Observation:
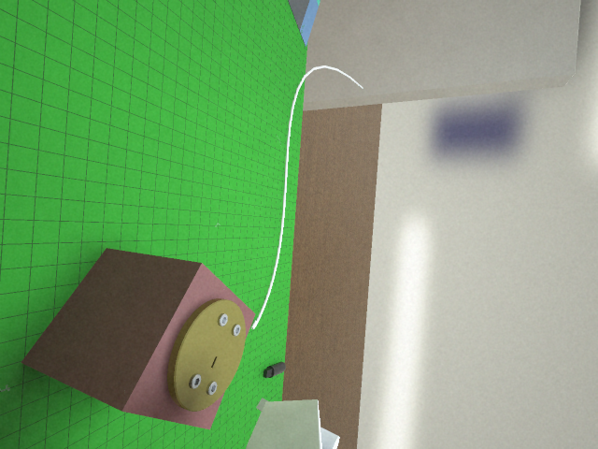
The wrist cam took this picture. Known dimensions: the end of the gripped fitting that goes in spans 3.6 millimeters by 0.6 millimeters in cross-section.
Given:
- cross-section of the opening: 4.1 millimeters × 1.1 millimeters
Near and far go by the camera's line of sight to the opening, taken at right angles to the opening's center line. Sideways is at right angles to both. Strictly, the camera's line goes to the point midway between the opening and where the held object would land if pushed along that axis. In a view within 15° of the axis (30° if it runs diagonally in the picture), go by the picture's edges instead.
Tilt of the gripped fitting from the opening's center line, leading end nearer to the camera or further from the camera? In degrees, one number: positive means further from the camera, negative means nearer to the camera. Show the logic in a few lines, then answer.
If it were straight, the gripped fitting would be seen about 65° from end-on
It's seen about 64° from end-on
Its tail end leans 65 - 64 = 1° nearer to the camera, so its leading end points further from the camera
Answer: +1

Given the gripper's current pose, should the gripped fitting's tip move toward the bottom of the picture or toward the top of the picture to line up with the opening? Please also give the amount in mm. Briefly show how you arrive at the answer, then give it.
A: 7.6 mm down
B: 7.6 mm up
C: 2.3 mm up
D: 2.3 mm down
Leading end at (259, 403), opening at (214, 362)
Gap along the axis ≈ 23.4 mm
Pushed straight in, it lands at (205, 383)
Its miss has a component of 23.0 px toward the bottom of the picture
Scale that way ≈ 3.03 px/mm
Offset = 23.0 / 3.03 = 7.6 mm
Answer: B

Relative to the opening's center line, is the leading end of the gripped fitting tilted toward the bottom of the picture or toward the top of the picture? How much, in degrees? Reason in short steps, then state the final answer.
Leading end at (259, 403)
20 mm back along its center line: (310, 432)
If it were straight, that would be at (313, 422)
The difference has a component of 10.6 px toward the bottom of the picture
At about 3.81 px/mm, that's 10.6 / 3.81 = 2.8 mm
Its tail end leans asin(2.8 / 20) = 8° that way, so its leading end points toward the top of the picture
Answer: 8 degrees up

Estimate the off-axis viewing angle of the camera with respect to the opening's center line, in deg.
56

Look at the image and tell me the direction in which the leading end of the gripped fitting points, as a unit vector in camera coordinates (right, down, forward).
[-0.85, -0.17, 0.50]
